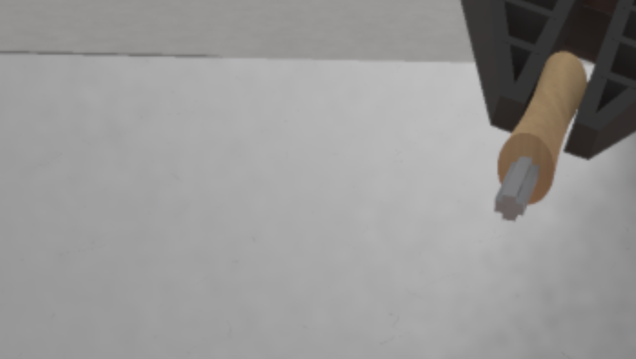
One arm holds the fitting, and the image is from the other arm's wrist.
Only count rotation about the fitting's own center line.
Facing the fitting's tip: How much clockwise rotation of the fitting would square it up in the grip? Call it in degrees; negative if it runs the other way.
14.3
